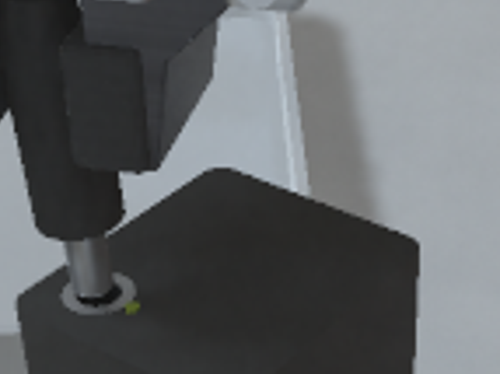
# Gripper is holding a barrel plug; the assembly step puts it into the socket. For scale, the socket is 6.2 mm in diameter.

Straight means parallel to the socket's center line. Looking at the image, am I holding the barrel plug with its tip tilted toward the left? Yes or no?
No
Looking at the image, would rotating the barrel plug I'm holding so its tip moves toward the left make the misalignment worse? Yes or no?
No
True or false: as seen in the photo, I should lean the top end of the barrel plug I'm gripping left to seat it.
False
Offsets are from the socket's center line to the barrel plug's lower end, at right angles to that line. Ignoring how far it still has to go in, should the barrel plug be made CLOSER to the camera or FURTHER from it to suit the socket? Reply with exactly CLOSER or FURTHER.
FURTHER
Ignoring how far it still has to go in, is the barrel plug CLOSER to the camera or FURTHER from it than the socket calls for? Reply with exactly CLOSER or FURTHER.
CLOSER
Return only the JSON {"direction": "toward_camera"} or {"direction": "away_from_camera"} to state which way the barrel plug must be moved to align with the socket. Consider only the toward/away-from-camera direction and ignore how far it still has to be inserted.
{"direction": "away_from_camera"}
